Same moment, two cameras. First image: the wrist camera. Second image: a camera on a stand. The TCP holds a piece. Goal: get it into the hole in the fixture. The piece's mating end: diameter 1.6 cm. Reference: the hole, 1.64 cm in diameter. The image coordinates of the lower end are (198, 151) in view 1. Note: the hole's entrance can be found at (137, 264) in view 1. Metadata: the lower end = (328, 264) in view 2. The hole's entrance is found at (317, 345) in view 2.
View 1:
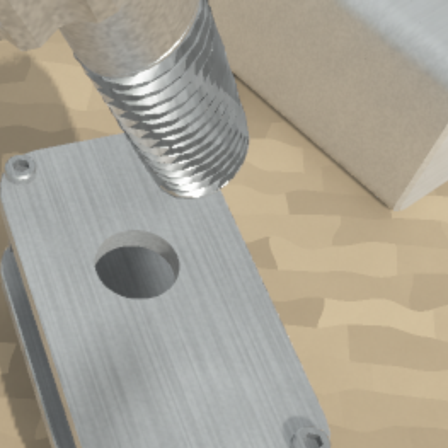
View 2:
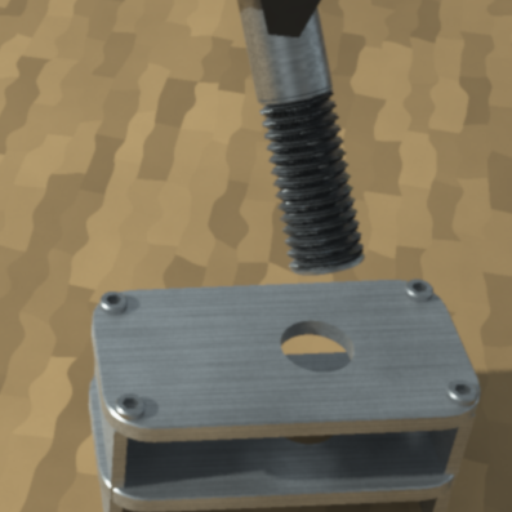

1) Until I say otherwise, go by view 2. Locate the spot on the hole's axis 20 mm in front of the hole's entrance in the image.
(329, 280)
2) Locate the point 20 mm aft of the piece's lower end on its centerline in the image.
(310, 173)
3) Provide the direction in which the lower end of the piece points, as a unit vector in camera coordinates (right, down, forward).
[0.23, 0.96, 0.16]
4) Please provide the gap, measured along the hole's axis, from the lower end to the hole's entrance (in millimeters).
29
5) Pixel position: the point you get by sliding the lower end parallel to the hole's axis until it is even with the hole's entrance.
(309, 361)
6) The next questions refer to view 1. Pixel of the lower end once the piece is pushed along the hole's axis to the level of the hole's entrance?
(164, 270)
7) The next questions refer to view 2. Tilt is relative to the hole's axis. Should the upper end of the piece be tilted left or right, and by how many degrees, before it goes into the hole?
Right, 20 degrees
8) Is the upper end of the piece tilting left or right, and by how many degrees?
Left, 20 degrees
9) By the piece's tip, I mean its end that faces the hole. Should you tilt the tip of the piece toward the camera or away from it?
away
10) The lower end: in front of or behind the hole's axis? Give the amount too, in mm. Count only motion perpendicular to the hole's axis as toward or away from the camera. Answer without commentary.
5 mm in front
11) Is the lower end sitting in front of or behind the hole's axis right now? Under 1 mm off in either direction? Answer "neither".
In front
